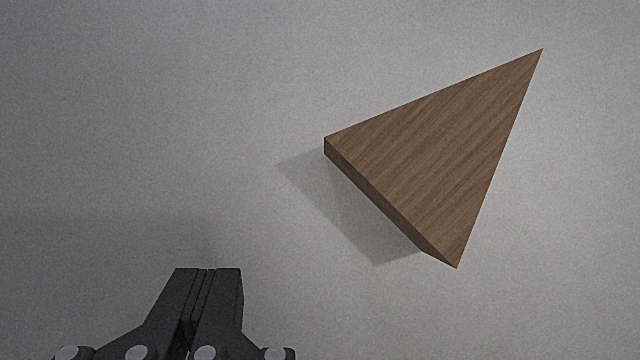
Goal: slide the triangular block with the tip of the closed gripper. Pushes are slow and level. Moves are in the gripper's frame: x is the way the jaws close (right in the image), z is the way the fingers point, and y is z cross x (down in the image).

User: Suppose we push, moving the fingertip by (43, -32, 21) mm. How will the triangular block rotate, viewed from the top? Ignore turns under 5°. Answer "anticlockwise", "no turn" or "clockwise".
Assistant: clockwise
